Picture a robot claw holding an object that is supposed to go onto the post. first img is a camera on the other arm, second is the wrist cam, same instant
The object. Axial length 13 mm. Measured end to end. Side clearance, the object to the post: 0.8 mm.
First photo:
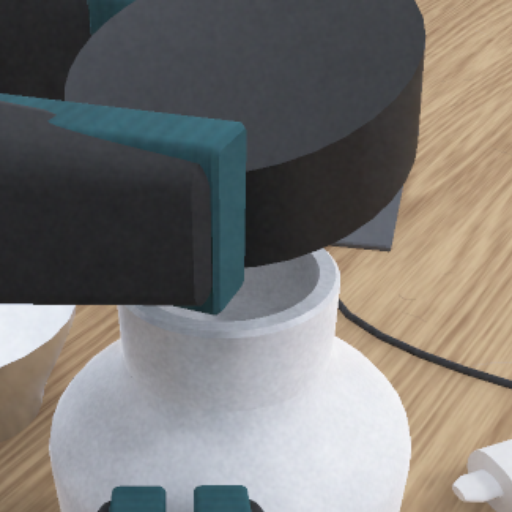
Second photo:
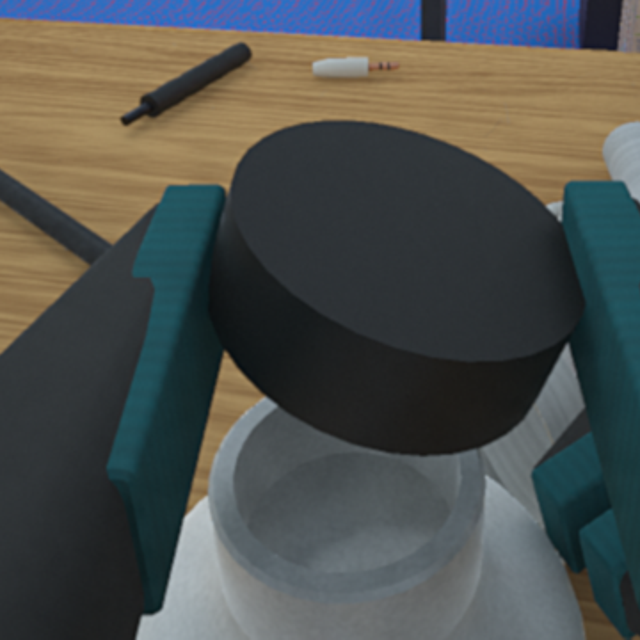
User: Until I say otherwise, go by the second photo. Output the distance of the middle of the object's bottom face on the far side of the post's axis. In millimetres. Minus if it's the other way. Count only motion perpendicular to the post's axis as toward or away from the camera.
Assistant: 4.6
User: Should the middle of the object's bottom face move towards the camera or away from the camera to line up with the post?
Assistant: towards
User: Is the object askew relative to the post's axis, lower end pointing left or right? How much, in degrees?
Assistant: 18 degrees left
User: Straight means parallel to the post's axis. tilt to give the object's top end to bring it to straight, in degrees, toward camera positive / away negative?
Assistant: -3°
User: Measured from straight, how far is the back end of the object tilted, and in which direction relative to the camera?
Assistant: 3°, toward the camera
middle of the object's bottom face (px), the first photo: [250, 152]
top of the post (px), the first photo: [226, 270]
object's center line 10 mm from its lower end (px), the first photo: [239, 77]
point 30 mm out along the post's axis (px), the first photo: [226, 45]
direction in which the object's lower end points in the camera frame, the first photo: [0.22, 0.54, 0.81]
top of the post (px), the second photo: [347, 467]
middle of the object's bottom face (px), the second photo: [378, 310]
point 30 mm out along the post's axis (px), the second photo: [336, 258]
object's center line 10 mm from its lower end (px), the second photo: [405, 241]
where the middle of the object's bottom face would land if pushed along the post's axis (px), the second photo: [381, 435]
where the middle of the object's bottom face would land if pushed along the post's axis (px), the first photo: [247, 290]
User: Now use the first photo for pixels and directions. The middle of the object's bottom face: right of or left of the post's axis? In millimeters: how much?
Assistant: 3.0 mm right
